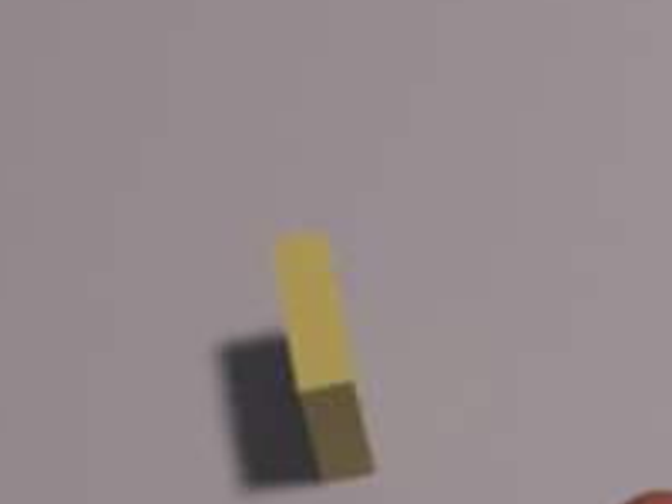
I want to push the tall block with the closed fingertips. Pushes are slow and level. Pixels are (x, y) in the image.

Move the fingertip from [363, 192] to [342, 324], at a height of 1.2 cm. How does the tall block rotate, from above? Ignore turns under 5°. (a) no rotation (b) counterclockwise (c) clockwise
a
